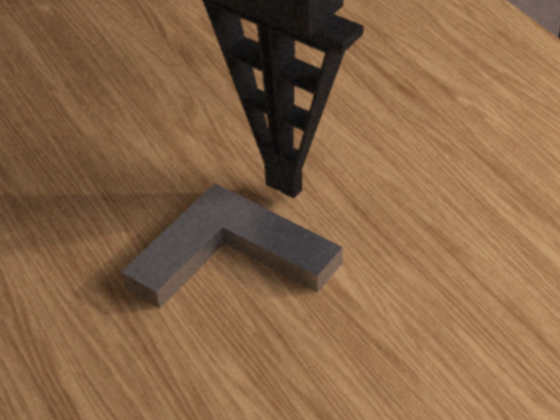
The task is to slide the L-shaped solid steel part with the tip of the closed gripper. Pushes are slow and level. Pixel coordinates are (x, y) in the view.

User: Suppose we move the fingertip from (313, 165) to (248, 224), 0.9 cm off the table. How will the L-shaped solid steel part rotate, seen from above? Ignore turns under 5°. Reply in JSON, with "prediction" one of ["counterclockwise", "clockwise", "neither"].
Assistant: {"prediction": "neither"}
